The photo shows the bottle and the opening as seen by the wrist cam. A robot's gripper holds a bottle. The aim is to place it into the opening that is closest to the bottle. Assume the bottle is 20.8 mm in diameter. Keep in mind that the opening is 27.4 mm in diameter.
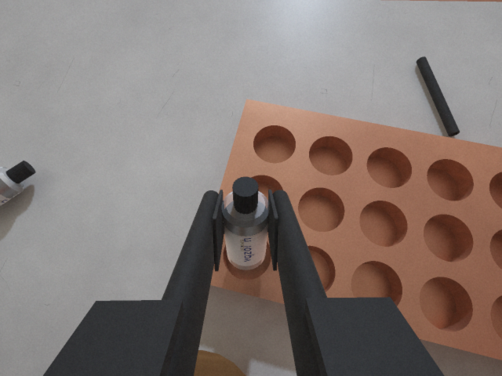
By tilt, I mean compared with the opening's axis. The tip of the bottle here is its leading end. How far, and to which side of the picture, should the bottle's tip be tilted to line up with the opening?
2° to the right
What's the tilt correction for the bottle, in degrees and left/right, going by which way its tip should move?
2° right
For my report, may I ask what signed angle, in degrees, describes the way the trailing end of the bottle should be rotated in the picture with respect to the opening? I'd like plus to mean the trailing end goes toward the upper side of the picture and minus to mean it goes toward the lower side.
-19°
